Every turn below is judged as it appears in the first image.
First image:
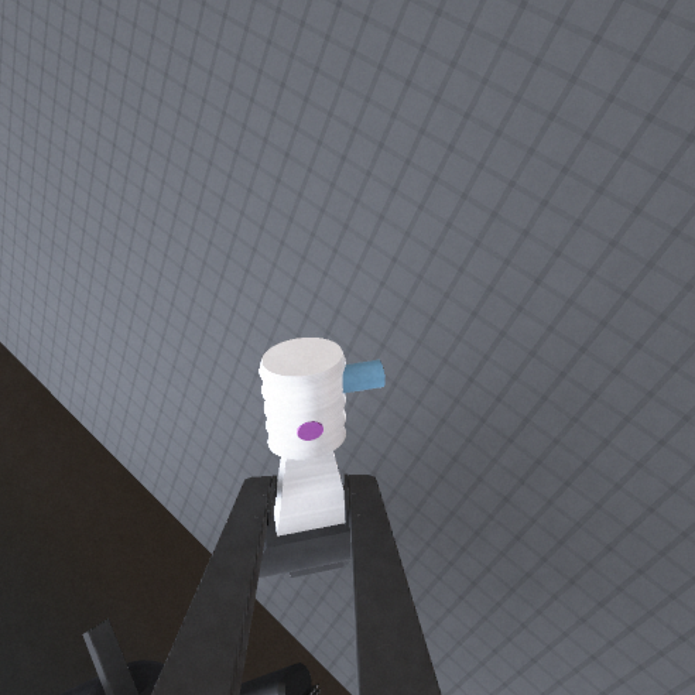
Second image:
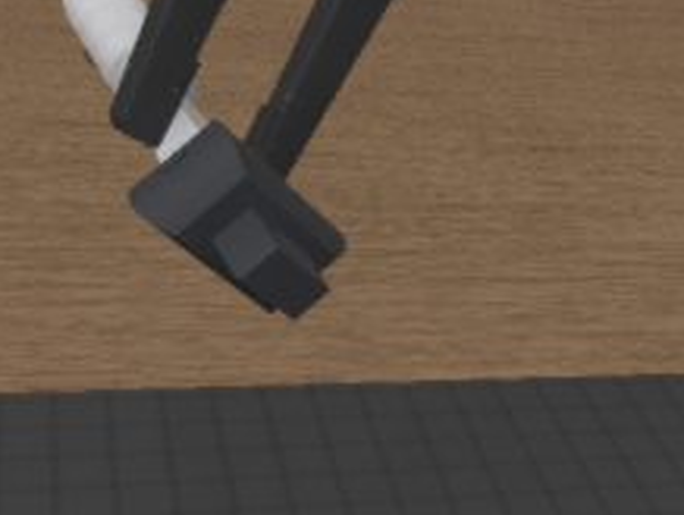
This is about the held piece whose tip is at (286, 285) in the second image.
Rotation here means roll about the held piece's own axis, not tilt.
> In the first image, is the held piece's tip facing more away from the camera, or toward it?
Away
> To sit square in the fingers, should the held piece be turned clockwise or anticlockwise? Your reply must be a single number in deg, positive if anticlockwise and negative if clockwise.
-11
